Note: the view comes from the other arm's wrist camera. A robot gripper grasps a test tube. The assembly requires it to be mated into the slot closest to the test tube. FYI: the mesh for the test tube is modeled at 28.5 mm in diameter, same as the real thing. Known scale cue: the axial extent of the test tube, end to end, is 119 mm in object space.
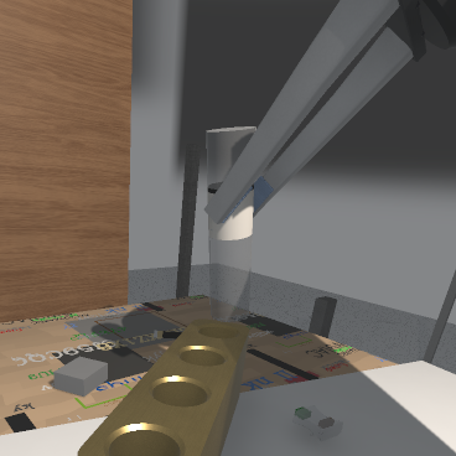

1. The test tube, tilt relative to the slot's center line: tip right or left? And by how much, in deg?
Right, 6 deg
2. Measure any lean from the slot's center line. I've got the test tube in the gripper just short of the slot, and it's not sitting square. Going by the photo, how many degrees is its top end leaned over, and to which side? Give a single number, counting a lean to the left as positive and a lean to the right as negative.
6°
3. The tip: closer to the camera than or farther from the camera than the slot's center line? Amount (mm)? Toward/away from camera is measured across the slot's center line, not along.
Hard to tell from this view: probably between 4.0 mm closer and 9.0 mm farther. I'd look again from closer, or from another side.
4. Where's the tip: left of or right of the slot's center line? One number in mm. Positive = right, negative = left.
7.3
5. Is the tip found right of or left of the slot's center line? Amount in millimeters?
Right, 7.3 mm
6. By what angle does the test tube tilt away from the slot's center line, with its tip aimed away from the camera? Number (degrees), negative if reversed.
11
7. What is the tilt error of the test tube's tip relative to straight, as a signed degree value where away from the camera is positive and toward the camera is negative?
+11°
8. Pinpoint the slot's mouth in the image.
(217, 330)
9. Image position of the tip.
(229, 314)
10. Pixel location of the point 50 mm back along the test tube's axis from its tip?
(230, 247)
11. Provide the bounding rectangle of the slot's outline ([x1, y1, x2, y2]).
[198, 324, 237, 337]
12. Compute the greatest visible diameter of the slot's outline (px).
39 px
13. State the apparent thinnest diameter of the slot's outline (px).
13 px
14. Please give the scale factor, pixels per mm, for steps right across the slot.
1.3
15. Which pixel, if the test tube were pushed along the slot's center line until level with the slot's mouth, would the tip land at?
(227, 331)
